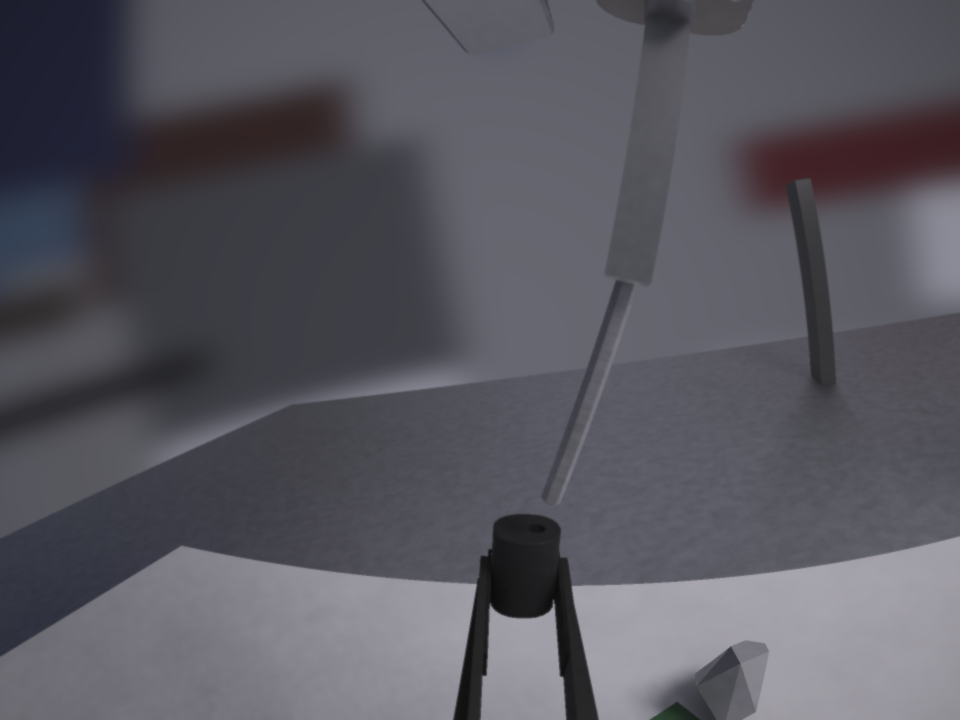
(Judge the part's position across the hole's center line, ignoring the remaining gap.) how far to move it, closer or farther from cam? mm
farther, 4.1 mm
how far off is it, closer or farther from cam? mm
closer, 4.1 mm
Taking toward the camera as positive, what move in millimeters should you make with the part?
-4.1 mm
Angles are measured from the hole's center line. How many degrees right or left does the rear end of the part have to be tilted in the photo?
14.8° left.
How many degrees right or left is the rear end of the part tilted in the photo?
14.8° right.
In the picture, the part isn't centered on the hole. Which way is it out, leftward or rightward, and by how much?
Rightward, 3.1 mm
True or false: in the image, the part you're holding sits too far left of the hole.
False
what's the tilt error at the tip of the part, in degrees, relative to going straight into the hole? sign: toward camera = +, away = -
-3.1°
